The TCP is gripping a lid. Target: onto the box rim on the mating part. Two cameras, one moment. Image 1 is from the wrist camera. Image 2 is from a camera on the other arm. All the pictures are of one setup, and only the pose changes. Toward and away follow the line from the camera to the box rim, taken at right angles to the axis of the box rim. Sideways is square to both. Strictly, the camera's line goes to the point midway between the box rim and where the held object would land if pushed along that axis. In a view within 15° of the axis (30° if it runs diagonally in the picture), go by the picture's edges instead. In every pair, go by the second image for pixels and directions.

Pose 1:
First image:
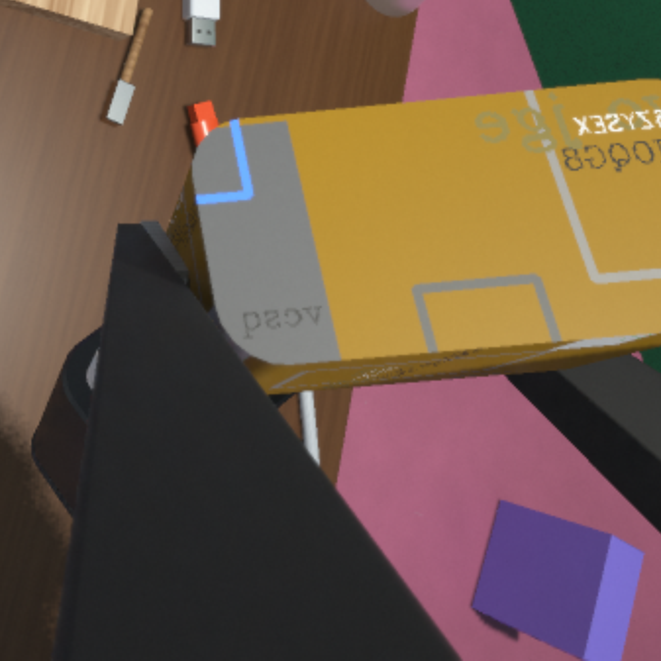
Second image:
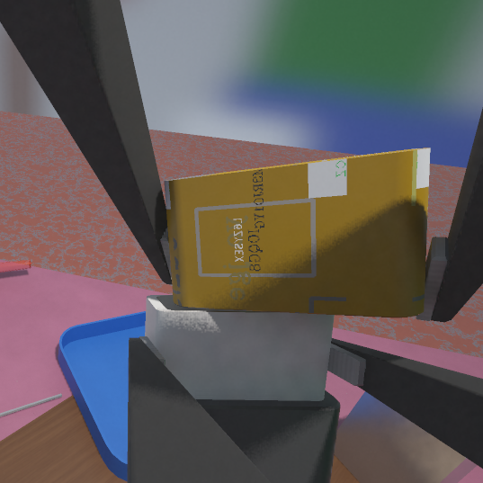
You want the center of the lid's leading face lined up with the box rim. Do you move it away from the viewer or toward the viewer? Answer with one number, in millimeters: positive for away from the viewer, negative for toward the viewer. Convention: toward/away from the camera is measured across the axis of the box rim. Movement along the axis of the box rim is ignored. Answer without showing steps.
2.2

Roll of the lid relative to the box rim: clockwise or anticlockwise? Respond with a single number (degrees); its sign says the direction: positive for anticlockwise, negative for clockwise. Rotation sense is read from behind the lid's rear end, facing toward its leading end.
-31.5

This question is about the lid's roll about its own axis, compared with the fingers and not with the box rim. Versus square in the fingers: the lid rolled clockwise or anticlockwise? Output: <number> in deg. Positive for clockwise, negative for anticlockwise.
-4.9

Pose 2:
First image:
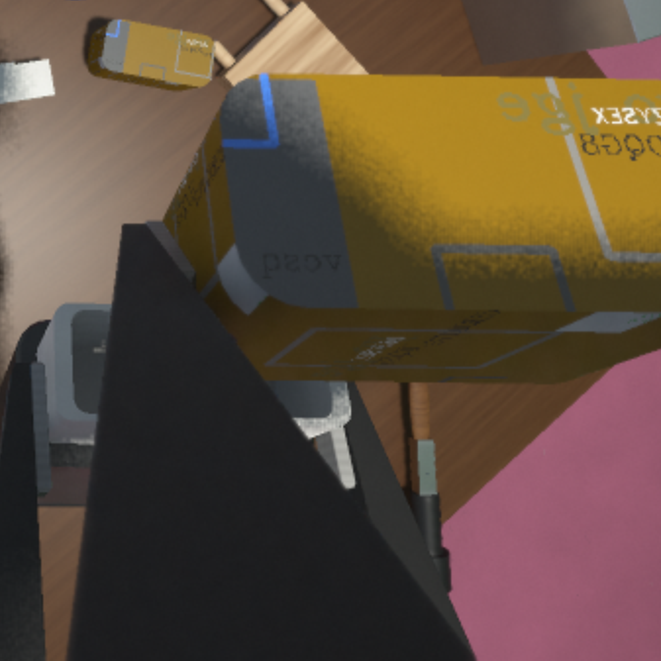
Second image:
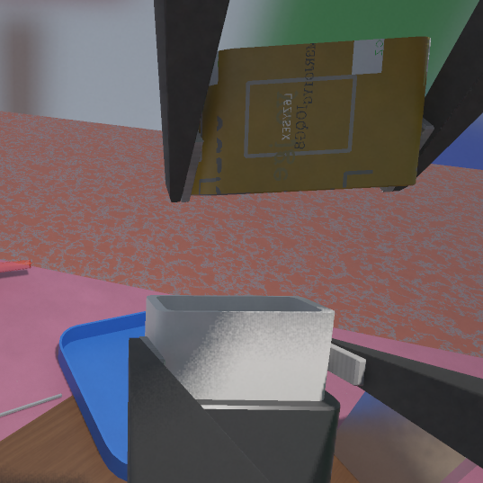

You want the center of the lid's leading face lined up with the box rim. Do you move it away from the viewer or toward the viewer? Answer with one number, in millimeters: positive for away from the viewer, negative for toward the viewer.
-8.4

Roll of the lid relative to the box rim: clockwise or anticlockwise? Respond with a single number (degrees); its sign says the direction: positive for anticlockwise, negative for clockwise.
0.0

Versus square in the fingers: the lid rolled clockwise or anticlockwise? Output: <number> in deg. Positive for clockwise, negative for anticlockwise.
0.0

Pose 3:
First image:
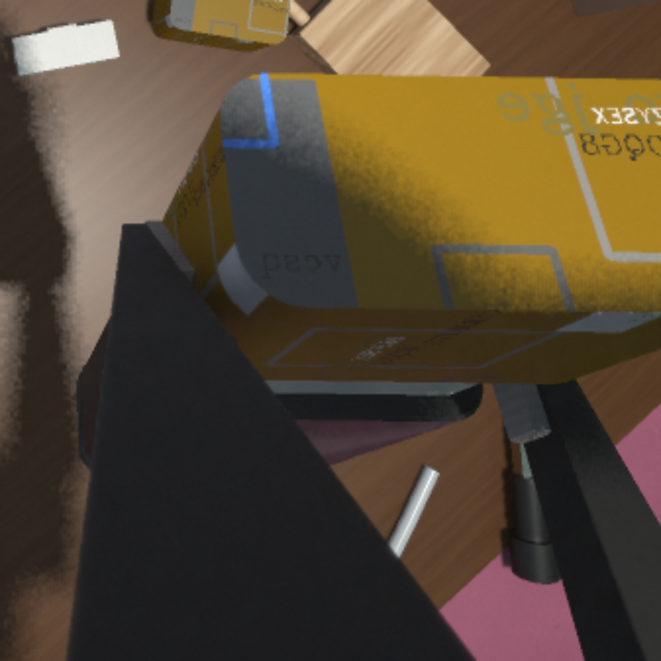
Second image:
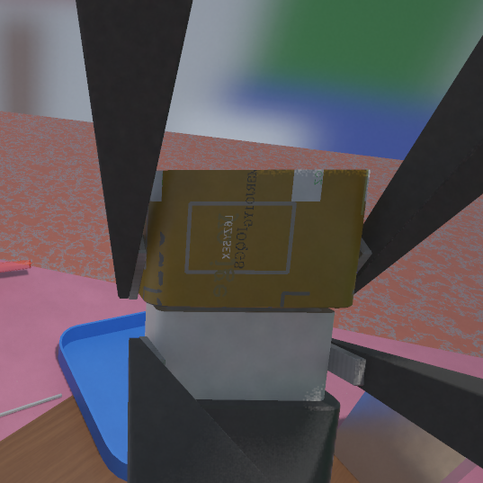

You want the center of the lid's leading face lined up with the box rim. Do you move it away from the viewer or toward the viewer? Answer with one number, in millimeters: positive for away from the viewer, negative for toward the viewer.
0.0

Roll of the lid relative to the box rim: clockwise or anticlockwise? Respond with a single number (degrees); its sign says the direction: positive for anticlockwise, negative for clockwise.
0.0

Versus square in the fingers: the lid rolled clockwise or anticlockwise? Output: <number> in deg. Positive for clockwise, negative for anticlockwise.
0.0

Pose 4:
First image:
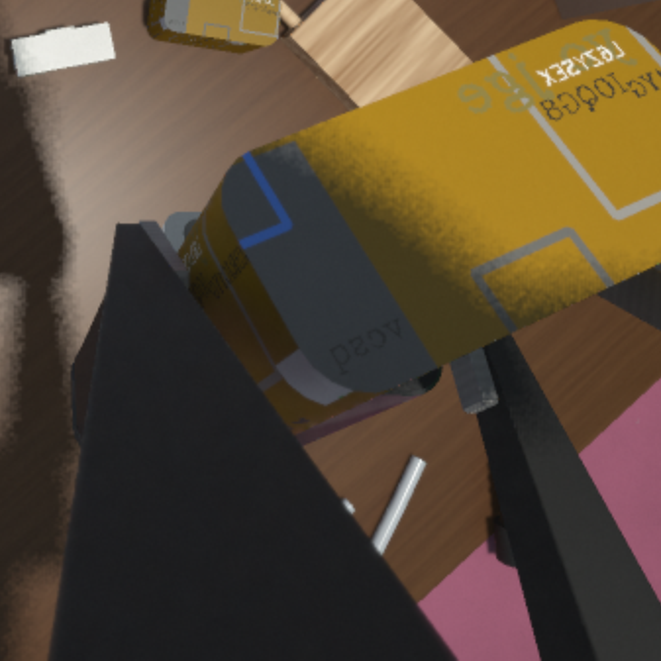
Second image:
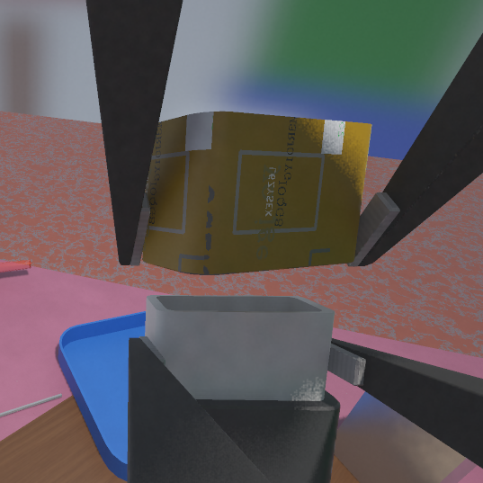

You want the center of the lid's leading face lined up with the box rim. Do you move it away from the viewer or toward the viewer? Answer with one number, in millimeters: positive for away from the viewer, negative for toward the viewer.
4.5

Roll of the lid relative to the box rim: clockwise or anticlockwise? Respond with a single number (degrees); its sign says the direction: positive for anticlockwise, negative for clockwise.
22.9

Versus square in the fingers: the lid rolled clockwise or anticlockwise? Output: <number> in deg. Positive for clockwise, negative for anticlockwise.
-22.9

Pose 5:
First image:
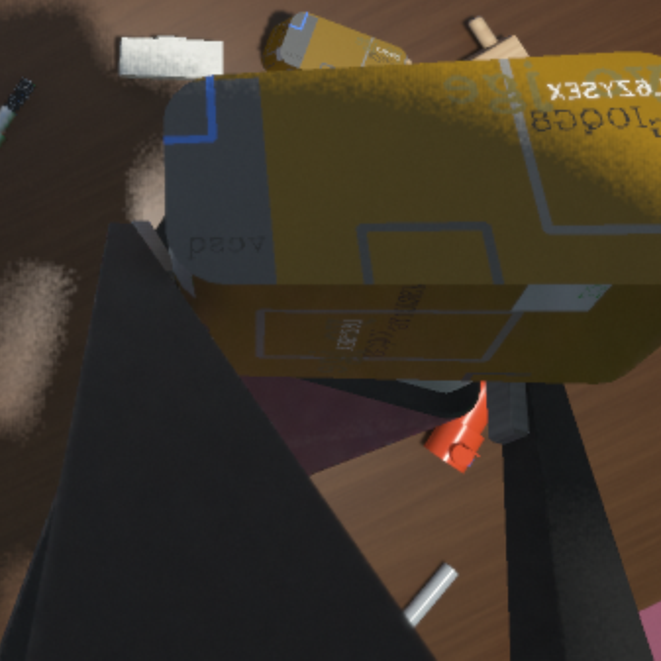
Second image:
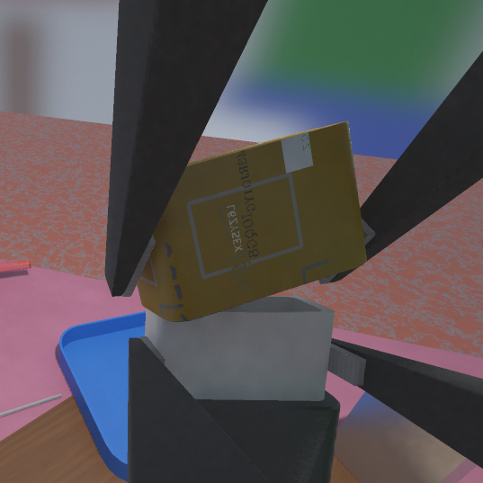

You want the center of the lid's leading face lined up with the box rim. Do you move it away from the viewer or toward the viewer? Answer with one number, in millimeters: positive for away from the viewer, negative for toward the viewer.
5.5

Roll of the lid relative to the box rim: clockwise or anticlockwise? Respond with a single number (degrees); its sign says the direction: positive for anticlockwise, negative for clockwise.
10.6

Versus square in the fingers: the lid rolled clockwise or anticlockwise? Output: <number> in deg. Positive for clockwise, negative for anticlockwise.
4.5
